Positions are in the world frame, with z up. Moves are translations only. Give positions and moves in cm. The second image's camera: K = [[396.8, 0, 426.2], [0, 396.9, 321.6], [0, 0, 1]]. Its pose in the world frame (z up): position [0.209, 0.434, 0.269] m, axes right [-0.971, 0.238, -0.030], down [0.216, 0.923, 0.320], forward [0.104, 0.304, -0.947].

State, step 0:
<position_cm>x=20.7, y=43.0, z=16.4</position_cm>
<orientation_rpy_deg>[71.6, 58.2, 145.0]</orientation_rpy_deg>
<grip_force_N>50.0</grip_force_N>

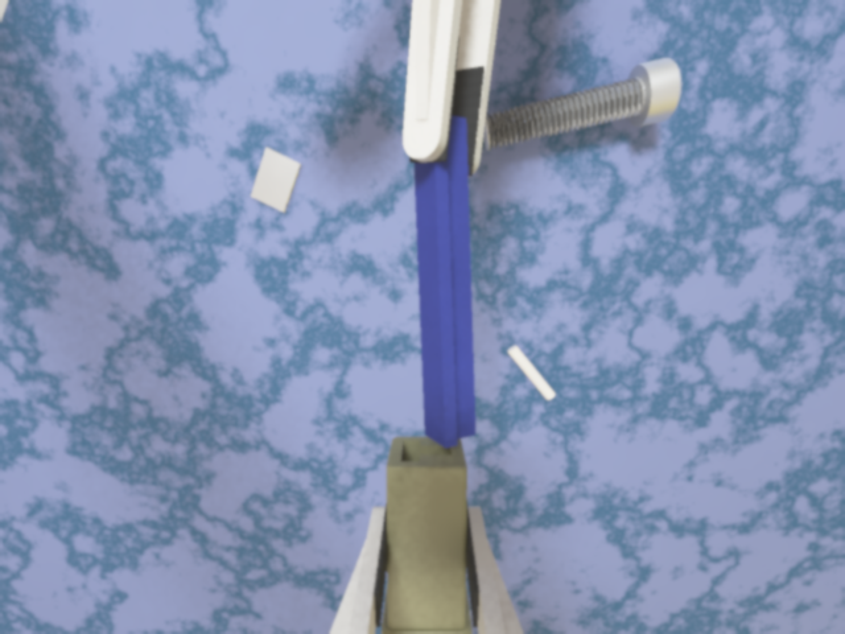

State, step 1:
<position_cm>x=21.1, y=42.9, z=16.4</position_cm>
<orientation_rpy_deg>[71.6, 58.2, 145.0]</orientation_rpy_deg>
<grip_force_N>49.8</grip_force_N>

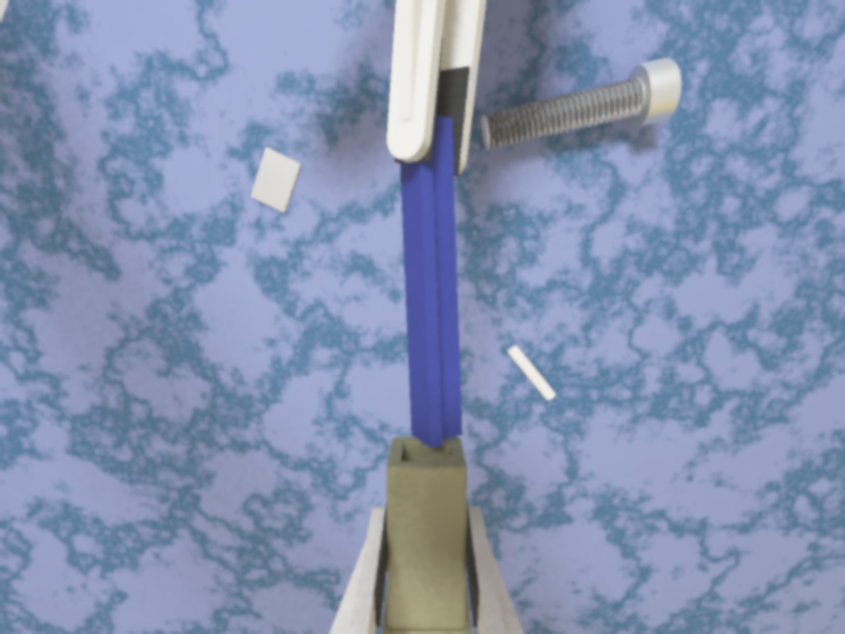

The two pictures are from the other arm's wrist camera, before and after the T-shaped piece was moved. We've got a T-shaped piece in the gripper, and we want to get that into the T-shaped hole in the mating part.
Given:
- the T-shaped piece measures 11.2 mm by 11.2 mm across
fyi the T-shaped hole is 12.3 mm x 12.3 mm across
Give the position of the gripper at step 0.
x=20.7, y=43.0, z=16.4

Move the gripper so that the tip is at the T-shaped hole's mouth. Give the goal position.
x=21.5, y=43.0, z=16.8
